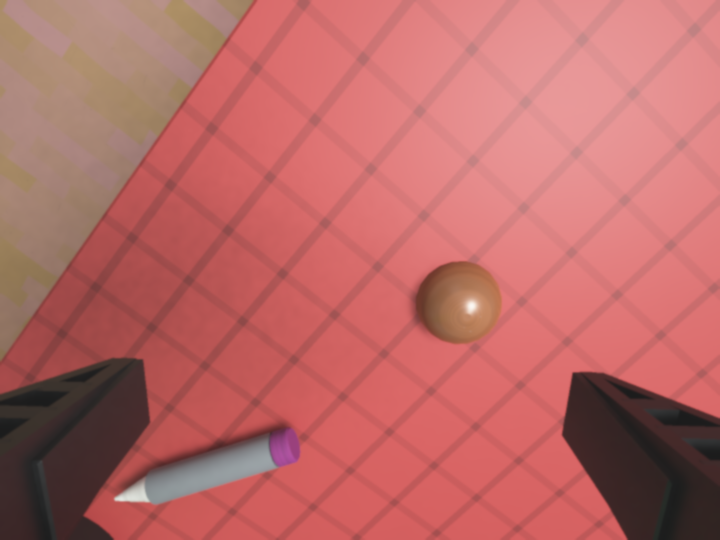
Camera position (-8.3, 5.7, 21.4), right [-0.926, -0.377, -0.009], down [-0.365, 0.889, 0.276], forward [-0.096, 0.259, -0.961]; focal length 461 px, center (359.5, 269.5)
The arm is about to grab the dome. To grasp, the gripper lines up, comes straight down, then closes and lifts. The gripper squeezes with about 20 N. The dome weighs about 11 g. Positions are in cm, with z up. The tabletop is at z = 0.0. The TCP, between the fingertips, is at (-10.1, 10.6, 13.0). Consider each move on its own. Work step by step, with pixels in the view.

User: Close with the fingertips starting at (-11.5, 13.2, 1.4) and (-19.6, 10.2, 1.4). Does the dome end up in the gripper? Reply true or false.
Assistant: Open fingertips: (366, 319) and (553, 324)
Their height above the table: 1.4 cm
Way in: clear.
The fingers overlap it by 0.7 cm from their tips.
They meet a corner or a slope.
That's too steep for friction to hold.
Answer: false

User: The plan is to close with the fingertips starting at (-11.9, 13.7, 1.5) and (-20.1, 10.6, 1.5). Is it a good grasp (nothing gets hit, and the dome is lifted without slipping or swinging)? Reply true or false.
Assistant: Open fingertips: (371, 331) and (557, 337)
Their height above the table: 1.5 cm
Way in: clear.
The fingers overlap it by 0.6 cm from their tips.
They meet a corner or a slope.
That's too steep for friction to hold.
Answer: false
